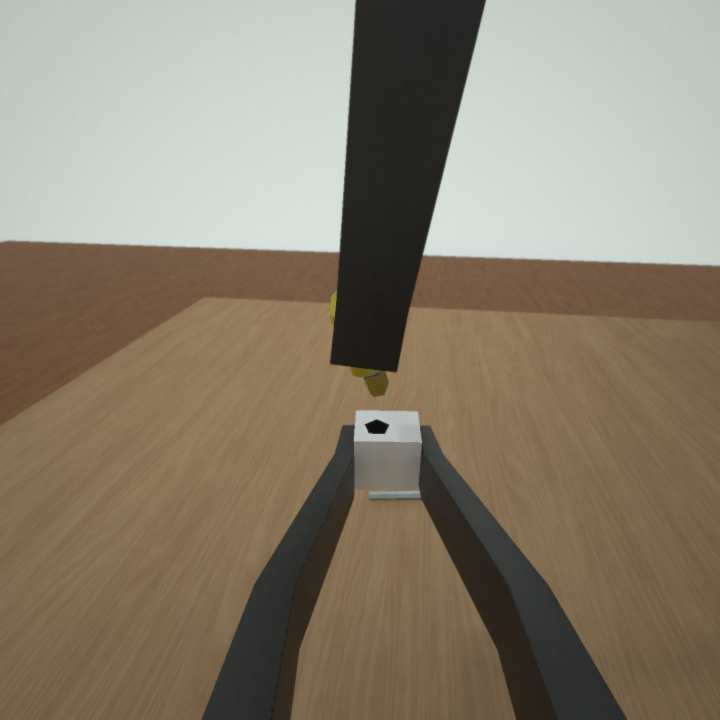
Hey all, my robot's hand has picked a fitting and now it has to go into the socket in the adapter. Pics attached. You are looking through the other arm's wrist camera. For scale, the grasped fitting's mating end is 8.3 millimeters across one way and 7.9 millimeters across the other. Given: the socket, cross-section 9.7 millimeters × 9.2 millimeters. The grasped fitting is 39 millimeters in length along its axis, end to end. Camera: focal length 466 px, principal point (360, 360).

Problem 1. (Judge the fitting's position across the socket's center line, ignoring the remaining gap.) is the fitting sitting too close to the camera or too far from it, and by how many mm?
too close to the camera, 1.9 mm

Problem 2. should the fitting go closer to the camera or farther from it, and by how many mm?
farther from the camera, 1.9 mm

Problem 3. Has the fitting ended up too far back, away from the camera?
No

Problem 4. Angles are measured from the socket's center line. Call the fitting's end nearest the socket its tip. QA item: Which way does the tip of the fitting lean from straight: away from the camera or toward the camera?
The tip leans 10° away from the camera.

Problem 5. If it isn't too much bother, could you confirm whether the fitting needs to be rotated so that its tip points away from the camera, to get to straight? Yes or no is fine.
No

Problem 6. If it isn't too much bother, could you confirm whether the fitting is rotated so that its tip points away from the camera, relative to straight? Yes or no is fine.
Yes

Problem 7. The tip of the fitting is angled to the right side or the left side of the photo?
It is angled to the right side.

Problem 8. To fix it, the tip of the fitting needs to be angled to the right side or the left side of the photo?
It needs to be angled to the left side.

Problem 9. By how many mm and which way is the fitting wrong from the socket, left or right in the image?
0.6 mm right

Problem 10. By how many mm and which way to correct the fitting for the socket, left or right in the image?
0.6 mm left

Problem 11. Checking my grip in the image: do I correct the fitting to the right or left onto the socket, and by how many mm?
Left, 0.6 mm
